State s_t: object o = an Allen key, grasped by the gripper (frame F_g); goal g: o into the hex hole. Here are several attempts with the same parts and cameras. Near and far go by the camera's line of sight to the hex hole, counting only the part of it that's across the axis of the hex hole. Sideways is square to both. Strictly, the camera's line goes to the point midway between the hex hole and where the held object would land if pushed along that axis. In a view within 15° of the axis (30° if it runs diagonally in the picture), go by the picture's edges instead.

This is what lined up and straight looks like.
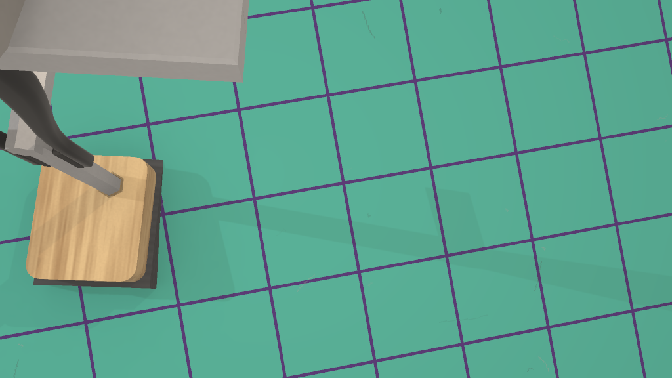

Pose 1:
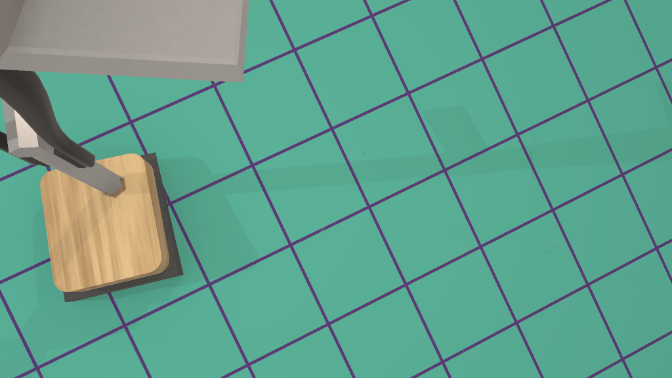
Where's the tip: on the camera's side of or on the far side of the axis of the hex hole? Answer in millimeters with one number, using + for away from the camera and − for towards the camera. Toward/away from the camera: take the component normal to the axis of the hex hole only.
-0.1

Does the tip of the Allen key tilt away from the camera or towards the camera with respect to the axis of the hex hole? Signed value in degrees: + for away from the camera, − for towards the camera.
0

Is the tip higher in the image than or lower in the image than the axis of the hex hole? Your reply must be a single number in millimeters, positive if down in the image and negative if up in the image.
-0.1

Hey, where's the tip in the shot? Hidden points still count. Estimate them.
(110, 184)

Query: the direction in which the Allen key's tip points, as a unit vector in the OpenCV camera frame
[-0.06, 0.20, 0.98]

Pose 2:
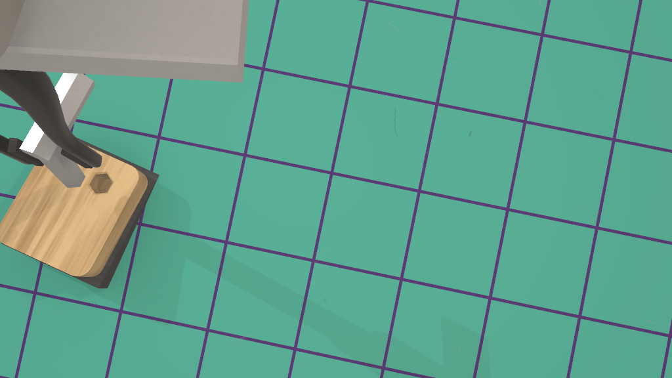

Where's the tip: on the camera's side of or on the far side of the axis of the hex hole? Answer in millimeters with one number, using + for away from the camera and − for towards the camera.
5.3

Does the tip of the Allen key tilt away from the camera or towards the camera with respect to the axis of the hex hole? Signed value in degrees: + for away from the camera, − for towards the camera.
17

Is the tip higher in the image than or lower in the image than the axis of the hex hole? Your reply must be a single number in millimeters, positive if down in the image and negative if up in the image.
2.6

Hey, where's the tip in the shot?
(73, 177)

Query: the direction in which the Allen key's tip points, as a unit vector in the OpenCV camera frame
[-0.35, 0.14, 0.93]

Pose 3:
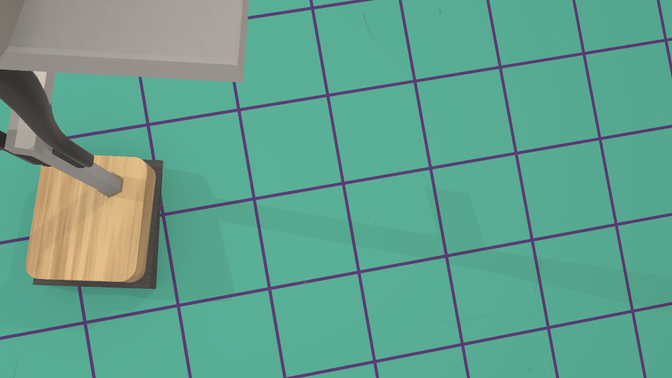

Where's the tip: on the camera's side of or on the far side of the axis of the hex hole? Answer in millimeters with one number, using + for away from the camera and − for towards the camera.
-0.2

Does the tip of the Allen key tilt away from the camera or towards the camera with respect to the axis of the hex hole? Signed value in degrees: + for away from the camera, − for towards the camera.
0

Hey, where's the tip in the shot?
(111, 184)

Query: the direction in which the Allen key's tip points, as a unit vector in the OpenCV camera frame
[-0.06, 0.21, 0.98]
